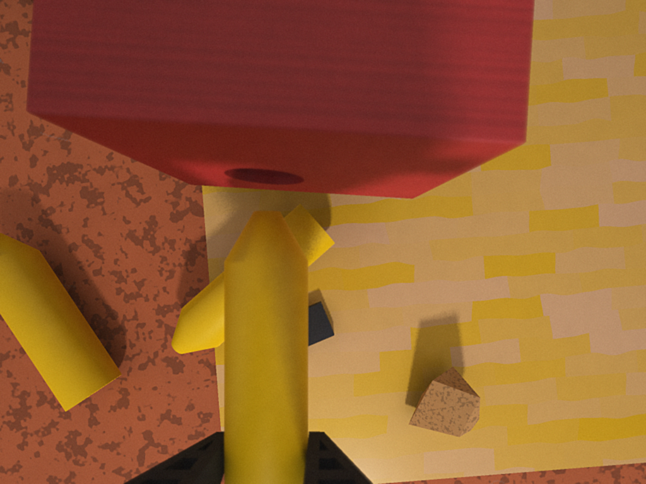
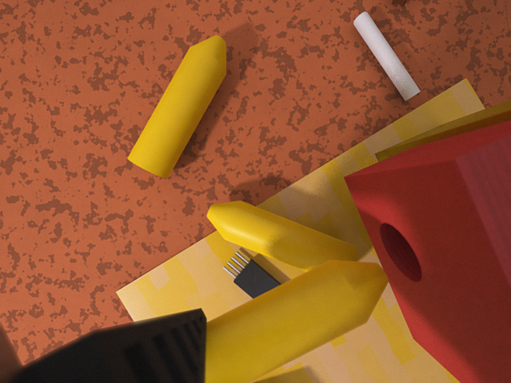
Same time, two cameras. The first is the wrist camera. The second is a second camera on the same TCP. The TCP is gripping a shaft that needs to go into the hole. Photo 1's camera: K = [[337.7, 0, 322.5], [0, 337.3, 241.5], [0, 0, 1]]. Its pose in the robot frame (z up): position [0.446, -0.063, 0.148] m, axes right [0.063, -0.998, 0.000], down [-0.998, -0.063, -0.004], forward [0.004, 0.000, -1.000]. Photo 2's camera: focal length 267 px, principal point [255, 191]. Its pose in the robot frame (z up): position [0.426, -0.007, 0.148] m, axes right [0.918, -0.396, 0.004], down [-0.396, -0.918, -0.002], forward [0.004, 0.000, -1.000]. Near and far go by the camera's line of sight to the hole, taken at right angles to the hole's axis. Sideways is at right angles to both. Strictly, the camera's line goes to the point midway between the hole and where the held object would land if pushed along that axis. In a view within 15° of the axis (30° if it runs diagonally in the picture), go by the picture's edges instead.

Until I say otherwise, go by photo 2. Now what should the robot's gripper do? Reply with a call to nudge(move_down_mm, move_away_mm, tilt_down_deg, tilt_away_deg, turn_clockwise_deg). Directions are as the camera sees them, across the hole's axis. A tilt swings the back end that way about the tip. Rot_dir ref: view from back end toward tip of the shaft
nudge(-3.8, 3.7, -3, -2, 0)
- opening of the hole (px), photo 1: [265, 177]
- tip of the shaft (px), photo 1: [267, 211]
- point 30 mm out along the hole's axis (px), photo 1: [258, 286]
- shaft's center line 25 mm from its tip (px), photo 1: [267, 308]
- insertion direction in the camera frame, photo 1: [0.06, -1.00, 0.00]
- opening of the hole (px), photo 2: [398, 251]
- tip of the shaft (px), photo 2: [381, 272]
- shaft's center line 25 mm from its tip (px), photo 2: [313, 306]
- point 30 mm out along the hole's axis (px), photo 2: [319, 285]
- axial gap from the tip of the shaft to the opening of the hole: 0.98 cm
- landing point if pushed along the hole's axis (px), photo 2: [409, 260]
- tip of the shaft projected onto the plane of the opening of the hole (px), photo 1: [269, 174]
